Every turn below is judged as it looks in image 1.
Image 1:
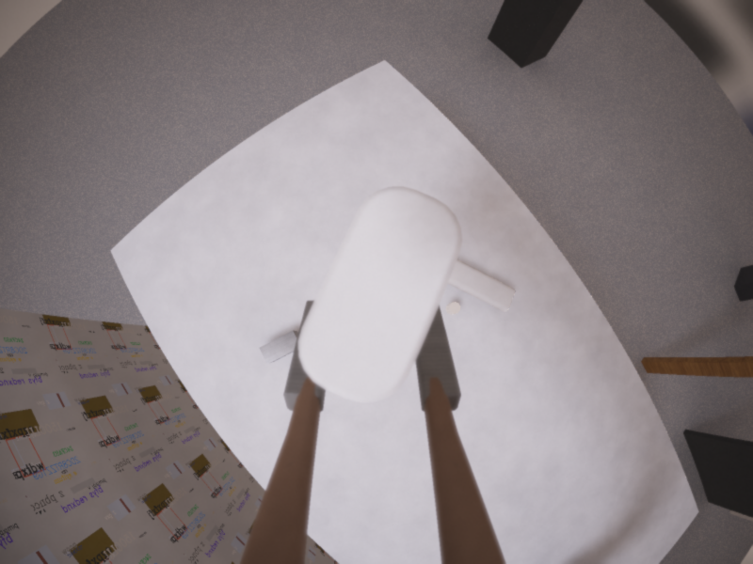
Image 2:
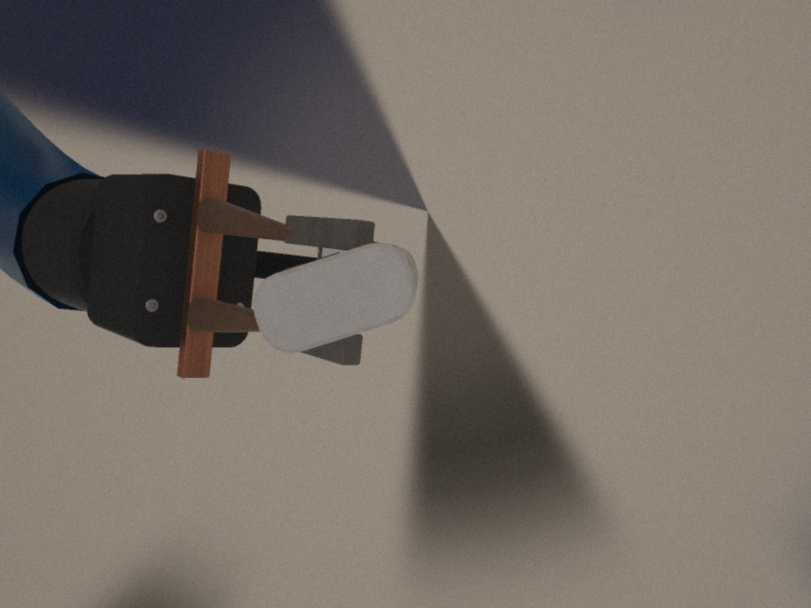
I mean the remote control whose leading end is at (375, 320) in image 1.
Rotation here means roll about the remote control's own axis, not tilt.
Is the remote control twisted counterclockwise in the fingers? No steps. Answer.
no
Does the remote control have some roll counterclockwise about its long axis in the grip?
no
